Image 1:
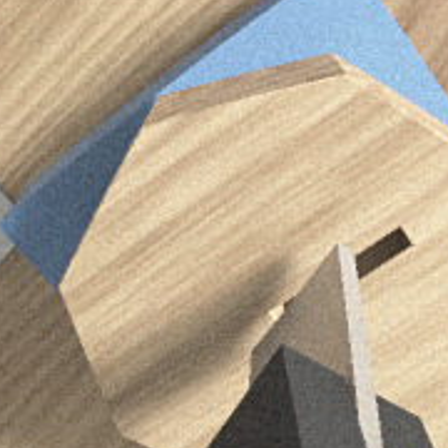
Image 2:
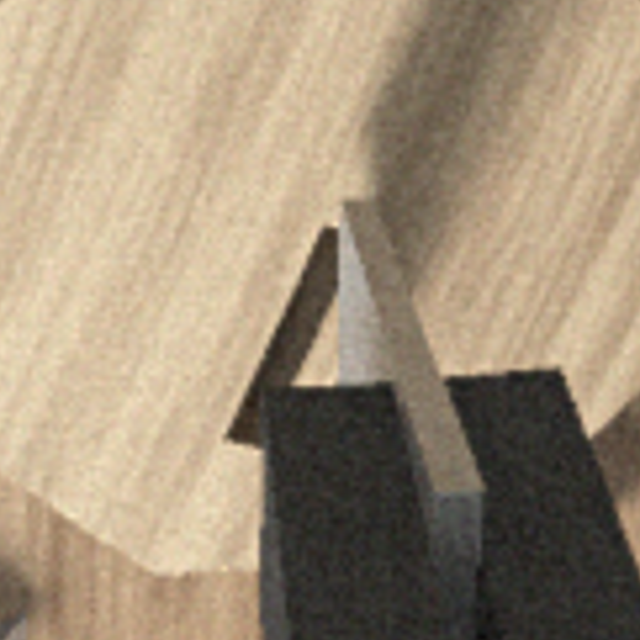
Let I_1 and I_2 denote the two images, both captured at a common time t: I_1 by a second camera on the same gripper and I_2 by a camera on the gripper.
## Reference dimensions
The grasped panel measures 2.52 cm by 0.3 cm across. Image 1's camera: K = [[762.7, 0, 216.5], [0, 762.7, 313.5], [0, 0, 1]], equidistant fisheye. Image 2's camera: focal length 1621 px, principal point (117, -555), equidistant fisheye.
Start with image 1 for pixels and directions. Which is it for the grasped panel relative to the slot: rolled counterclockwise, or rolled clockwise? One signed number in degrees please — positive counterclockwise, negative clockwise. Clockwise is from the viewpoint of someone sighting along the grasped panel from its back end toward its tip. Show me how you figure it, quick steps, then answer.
Across its tip, its midline runs from (292, 298) to (307, 307)
Matched to the slot, that would run from (294, 296) to (305, 309)
So it's rolled about 21° counterclockwise
=> 21
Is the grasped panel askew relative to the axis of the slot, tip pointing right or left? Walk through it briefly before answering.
Tip at (300, 303)
10 mm back along its center line: (301, 339)
If it were straight, that would be at (303, 333)
The difference has a component of 3.2 px left
At about 6.62 px/mm, that's 3.2 / 6.62 = 0.5 mm
Its back end leans asin(0.5 / 10) = 3° that way, so its tip points right
=> Right
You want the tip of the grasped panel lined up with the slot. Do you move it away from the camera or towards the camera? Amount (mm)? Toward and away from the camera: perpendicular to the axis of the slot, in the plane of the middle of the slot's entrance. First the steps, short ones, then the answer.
Image 1: tip at (300, 303), slot at (341, 279)
Image 2: tip at (354, 319), slot at (293, 341)
Let g be the gap along the axis, d the offset away from image 1's camera, and s the offset to the right in image 1
s ≈ -7.3 mm
In image 1 it looks 2.3 mm out along the axis: 0.44 g + 0.89 d + 0.06 s = 2.3
In image 2 it looks -0.8 mm out along the axis: 0.53 g - 0.72 d + 0.46 s = -0.8
Solving: g = 5.4 mm, d = 0.4 mm
=> Towards, 0.4 mm
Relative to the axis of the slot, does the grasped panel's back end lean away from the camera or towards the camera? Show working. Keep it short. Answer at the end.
Tip at (300, 303)
10 mm back along its center line: (301, 339)
If it were straight, that would be at (303, 333)
The difference has a component of 5.2 px away from the camera
At about 5.75 px/mm, that's 5.2 / 5.75 = 0.9 mm
Its back end leans asin(0.9 / 10) = 5° that way, so its tip points towards the camera
=> Away
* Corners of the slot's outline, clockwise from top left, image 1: (270, 312), (399, 227), (412, 245), (284, 328)
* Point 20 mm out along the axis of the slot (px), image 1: (354, 339)
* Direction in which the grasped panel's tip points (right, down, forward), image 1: [0.07, -0.56, 0.83]
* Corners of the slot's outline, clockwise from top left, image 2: (324, 224), (364, 235), (263, 448), (224, 438)
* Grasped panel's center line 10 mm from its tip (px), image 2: (367, 364)
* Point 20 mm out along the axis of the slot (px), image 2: (317, 453)
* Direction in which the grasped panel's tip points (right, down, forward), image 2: [0.02, 0.11, 0.99]
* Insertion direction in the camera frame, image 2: [-0.01, 0.01, 1.00]
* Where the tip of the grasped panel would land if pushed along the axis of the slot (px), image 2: (346, 292)
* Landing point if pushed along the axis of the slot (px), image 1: (298, 288)
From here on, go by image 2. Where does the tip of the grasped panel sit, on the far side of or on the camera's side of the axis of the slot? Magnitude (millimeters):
Camera's side, 4.0 mm
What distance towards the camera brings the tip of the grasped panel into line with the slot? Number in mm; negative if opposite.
-4.0
